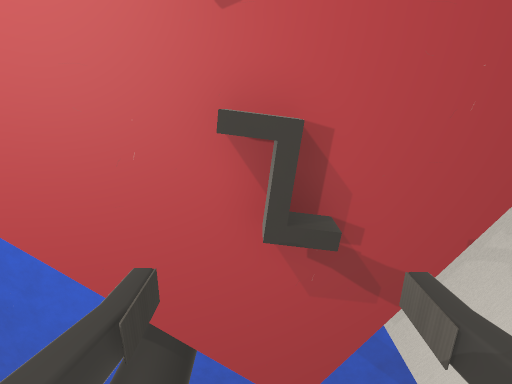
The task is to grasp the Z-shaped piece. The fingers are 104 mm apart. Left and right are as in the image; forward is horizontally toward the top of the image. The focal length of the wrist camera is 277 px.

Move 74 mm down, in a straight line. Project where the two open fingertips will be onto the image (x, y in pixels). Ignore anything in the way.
(195, 218) and (348, 220)

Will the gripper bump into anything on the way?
No.

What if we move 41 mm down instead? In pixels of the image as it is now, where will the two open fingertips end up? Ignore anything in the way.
(183, 241) and (366, 244)

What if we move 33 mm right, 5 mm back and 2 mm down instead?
(236, 293) and (475, 296)

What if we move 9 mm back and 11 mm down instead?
(168, 287) and (388, 290)

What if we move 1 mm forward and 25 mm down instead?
(174, 253) and (378, 256)

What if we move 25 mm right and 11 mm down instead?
(220, 271) and (445, 274)

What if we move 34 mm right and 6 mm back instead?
(237, 297) and (478, 300)

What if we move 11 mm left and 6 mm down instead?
(139, 276) and (370, 279)
